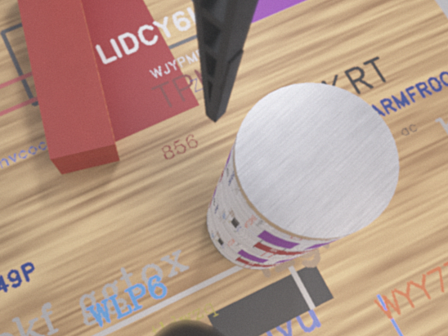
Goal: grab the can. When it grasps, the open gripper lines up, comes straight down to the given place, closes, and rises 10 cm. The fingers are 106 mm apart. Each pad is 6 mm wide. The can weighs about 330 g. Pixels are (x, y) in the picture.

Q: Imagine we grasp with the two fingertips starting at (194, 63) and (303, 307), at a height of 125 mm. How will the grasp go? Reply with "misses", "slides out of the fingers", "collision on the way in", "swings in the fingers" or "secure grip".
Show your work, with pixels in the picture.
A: Way in: clear.
Between the pads: nothing. They close 3 mm short of it.
Answer: misses
